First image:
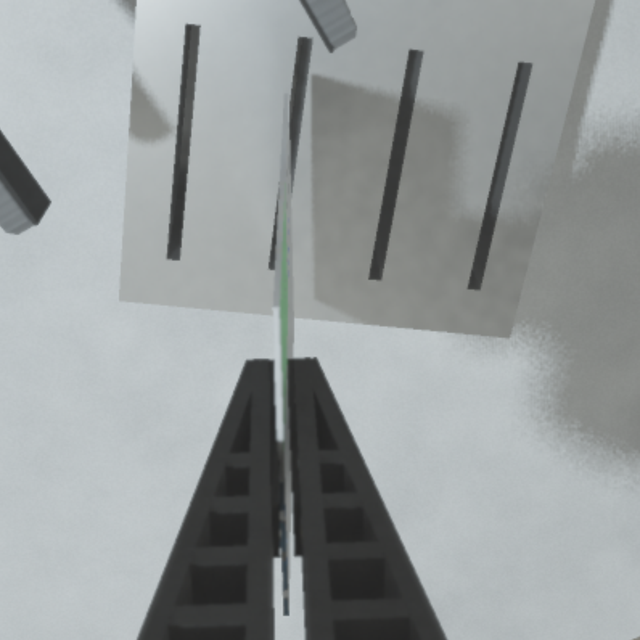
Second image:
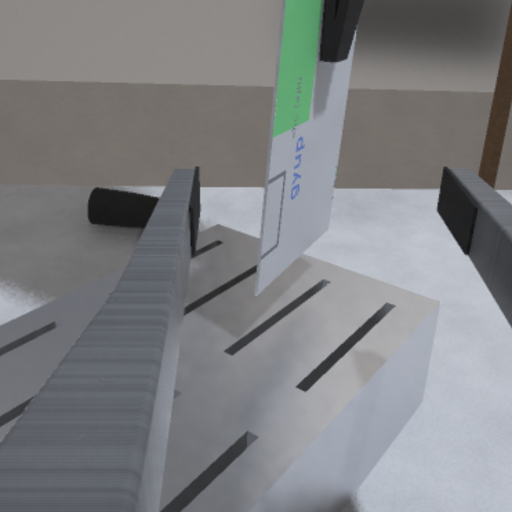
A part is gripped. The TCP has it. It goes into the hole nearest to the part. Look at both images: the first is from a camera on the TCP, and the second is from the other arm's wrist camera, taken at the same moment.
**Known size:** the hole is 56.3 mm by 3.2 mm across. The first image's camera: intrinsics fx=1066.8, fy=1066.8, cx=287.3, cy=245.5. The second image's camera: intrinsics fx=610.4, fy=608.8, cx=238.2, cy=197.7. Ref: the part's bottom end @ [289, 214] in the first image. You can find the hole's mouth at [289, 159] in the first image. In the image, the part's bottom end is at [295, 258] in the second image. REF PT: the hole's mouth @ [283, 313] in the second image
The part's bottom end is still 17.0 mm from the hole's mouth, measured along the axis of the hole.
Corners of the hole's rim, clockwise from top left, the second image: [223, 351], [323, 279], [331, 282], [232, 355]

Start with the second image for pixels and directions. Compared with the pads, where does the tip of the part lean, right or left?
Left
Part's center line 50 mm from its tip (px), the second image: [314, 101]
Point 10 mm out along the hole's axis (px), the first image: [290, 177]

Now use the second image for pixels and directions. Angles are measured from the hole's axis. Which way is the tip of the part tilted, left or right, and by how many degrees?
Left, 2 degrees

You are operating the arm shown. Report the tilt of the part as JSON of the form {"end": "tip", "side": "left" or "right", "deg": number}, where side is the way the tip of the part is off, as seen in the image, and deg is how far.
{"end": "tip", "side": "left", "deg": 2}
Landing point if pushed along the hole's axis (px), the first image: [287, 182]
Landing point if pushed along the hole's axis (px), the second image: [291, 305]
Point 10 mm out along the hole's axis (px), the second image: [285, 285]
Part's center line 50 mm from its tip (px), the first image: [285, 339]
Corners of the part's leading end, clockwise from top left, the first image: [284, 99], [288, 99], [294, 318], [290, 318]

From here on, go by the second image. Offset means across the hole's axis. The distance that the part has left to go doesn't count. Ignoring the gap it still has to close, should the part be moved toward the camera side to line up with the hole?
Yes

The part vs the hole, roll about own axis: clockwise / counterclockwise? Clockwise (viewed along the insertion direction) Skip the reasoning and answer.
Counterclockwise

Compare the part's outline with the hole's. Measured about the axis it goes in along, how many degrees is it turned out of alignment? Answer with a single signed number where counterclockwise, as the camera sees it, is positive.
+8 degrees

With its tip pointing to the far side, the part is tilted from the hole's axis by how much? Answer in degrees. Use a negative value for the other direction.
1
